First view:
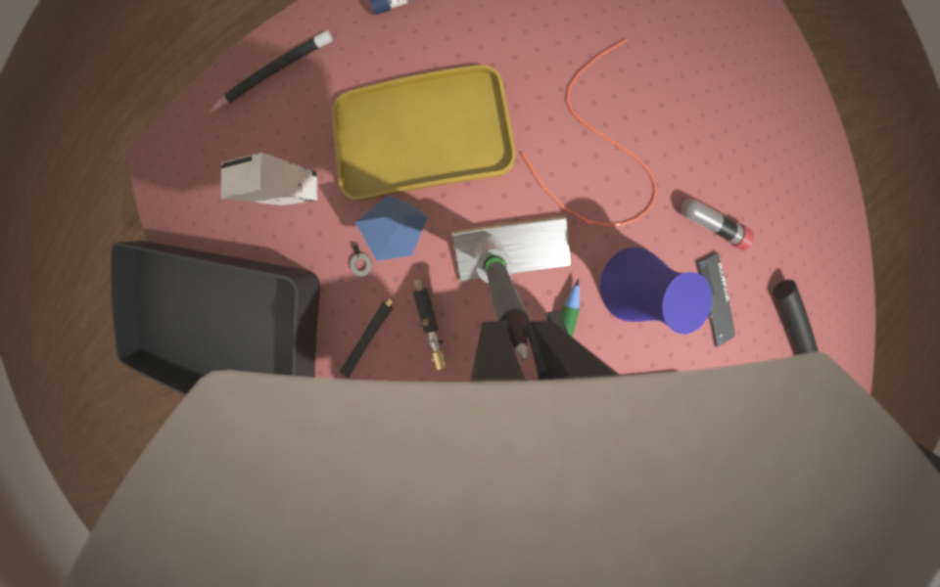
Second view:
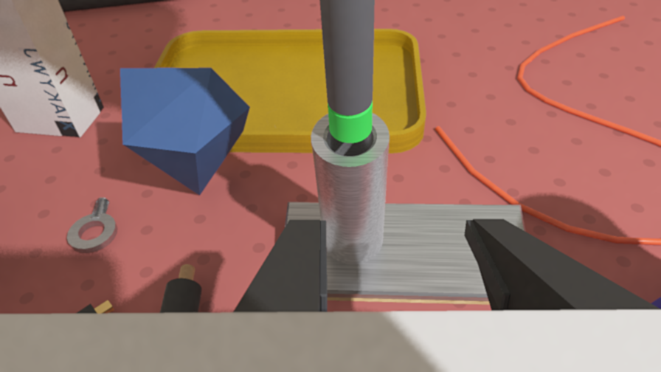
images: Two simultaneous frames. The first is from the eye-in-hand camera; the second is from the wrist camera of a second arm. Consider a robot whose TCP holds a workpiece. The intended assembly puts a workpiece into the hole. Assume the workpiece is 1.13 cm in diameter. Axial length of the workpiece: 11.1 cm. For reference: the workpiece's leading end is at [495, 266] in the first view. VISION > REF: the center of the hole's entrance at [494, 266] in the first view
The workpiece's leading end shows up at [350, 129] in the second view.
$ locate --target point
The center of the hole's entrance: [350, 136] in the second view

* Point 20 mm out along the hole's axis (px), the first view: [497, 275]
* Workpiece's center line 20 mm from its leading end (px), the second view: [349, 71]
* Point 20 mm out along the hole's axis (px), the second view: [348, 79]
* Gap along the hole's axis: 2.1 mm
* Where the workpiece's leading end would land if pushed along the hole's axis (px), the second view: [350, 134]
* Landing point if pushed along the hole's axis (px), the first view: [494, 265]

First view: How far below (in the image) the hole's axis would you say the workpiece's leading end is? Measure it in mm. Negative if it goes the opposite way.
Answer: -0.6

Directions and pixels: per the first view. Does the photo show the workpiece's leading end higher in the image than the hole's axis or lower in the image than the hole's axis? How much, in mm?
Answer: 0.6 mm higher

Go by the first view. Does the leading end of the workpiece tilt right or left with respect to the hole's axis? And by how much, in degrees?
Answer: 0°

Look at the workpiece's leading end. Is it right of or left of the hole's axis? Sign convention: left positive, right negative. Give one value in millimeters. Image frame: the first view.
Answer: -0.1

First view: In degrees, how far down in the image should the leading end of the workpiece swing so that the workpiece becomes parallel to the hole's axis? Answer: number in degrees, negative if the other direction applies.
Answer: 0

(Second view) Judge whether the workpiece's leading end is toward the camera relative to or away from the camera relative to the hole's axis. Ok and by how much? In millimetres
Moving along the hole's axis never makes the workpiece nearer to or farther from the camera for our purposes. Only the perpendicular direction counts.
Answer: 0.5 mm away

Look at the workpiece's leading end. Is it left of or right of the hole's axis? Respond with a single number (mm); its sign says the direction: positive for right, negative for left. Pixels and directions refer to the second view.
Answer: +0.2
